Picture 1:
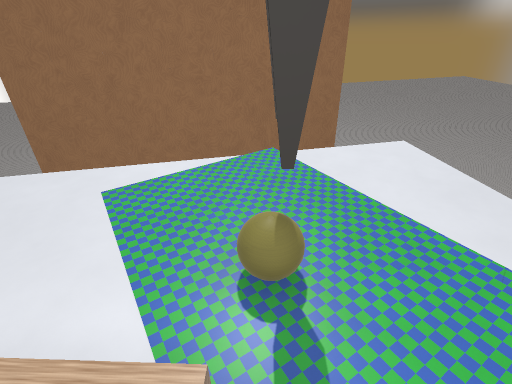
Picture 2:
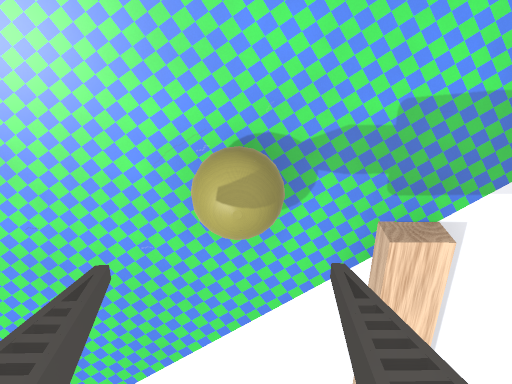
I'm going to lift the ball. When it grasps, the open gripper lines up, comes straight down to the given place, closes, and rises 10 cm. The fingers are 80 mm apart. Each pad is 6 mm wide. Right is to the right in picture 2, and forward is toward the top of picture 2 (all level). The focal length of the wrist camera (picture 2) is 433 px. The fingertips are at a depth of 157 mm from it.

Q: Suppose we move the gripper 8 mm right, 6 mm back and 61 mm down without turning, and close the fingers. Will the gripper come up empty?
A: Yes
